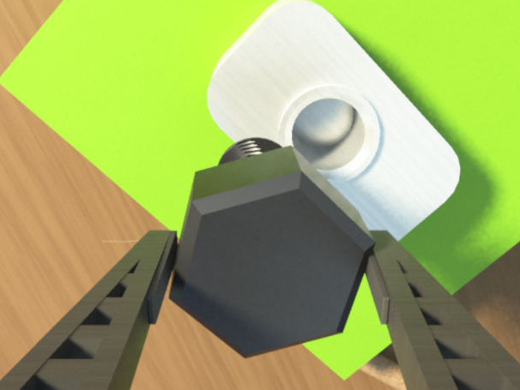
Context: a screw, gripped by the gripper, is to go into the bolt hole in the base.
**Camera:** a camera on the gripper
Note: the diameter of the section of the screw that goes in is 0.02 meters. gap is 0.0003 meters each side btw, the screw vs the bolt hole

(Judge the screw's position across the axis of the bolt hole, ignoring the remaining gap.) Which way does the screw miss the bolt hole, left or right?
left

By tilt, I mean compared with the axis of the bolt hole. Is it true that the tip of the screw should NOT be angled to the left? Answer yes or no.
yes
